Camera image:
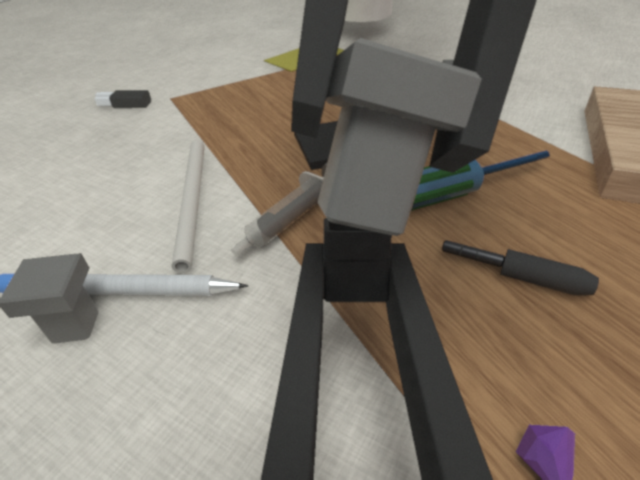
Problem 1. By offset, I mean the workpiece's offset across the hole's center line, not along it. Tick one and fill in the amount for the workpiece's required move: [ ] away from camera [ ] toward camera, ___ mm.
Away from camera, 45 mm
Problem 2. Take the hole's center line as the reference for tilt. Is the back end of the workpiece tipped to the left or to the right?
right
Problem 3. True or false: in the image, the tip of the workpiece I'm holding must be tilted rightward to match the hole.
True
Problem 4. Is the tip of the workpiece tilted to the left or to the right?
The tip is tilted to the left.
